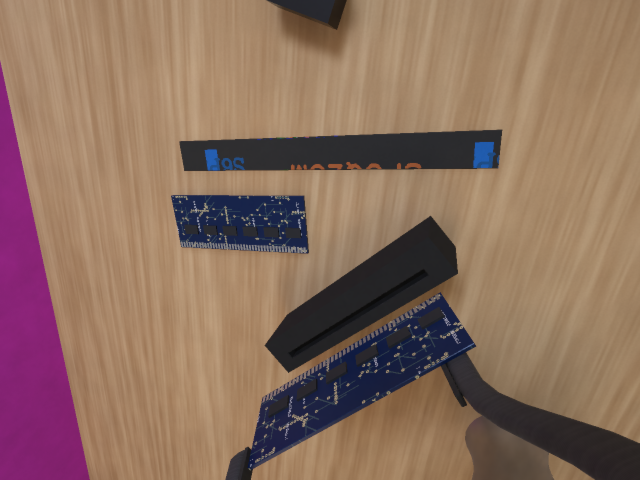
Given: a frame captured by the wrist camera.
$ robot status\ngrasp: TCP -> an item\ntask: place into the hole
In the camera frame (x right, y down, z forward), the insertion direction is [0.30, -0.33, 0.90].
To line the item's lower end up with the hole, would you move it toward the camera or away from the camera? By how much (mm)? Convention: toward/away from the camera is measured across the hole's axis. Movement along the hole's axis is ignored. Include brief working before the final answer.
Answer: Leading end at (347, 348), hole at (350, 318)
Gap along the axis ≈ 32.4 mm
Pushed straight in, it lands at (362, 309)
Its miss has a component of 12.7 px toward the camera
Scale that way ≈ 1.69 px/mm
Offset = 12.7 / 1.69 = 7.5 mm
Answer: 7.5 mm away

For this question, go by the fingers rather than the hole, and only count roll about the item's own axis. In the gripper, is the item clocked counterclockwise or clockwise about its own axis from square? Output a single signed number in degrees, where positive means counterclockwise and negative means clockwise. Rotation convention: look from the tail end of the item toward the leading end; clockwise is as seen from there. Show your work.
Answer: Across its leading end, its midline runs from (267, 395) to (436, 296)
Square in the fingers, that would run from (265, 392) to (438, 299)
So it's rolled about 3° counterclockwise
Answer: 3

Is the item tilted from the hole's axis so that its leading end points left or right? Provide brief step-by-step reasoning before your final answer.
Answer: Leading end at (347, 348)
30 mm back along its center line: (353, 400)
If it were straight, that would be at (327, 400)
The difference has a component of 23.8 px right
At about 2.97 px/mm, that's 23.8 / 2.97 = 8.0 mm
Its tail end leans asin(8.0 / 30) = 15° that way, so its leading end points left
Answer: Left

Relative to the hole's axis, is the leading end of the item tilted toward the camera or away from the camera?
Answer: Away

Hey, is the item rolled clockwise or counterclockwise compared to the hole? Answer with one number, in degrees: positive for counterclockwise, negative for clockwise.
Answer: -6

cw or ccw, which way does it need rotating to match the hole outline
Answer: ccw

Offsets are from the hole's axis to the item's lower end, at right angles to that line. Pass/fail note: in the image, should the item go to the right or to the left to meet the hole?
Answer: To the left

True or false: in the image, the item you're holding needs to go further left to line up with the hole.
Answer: True

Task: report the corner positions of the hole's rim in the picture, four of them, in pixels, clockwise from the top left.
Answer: (288, 353), (422, 269), (427, 275), (292, 357)

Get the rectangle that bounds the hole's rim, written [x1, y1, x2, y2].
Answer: [288, 269, 427, 357]

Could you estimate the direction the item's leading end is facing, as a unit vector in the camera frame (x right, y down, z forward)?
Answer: [0.01, -0.32, 0.95]
